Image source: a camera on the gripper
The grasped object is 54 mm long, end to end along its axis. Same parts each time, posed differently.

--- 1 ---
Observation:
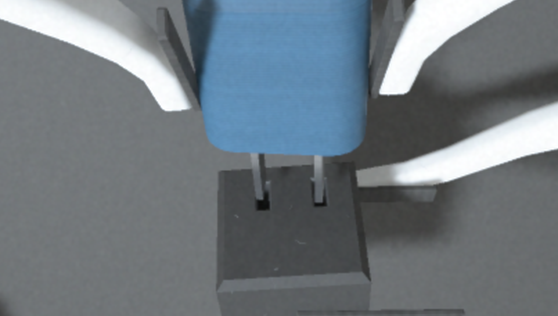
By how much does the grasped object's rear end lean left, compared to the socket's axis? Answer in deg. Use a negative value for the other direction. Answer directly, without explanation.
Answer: 0
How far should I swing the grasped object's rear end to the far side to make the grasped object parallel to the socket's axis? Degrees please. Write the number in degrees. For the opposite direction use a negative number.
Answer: -2

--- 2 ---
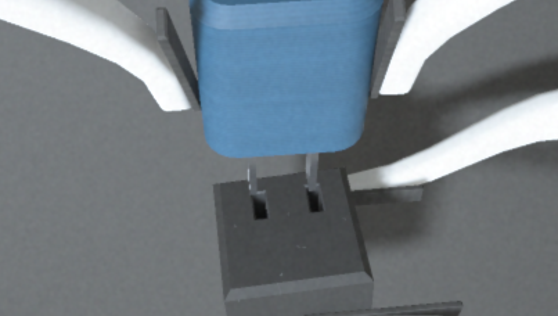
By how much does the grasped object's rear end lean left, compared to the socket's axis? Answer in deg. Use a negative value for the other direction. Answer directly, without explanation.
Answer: -3
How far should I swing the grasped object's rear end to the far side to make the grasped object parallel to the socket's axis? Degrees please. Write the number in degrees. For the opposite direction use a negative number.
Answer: 5
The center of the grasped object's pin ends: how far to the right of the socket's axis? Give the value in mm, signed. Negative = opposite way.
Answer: -1
